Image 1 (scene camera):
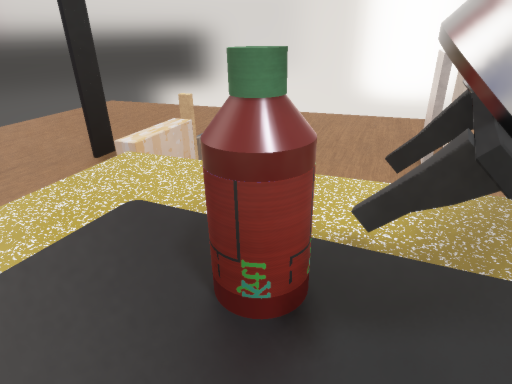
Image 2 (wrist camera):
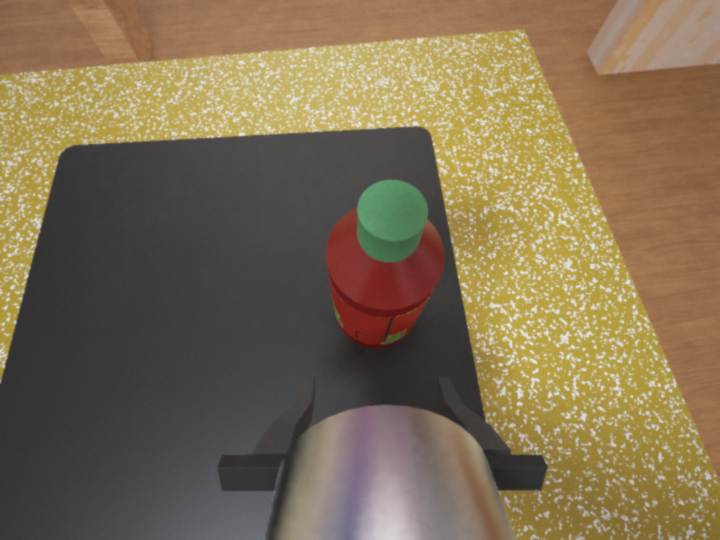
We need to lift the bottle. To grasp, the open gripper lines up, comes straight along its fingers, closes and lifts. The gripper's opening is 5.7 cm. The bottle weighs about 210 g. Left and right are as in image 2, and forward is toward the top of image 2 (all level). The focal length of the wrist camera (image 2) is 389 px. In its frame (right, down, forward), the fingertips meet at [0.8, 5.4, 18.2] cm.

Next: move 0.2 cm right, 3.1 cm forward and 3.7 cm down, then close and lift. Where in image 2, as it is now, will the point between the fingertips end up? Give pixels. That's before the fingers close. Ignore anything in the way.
[376, 337]

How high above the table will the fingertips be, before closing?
4.4 cm

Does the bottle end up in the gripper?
No.
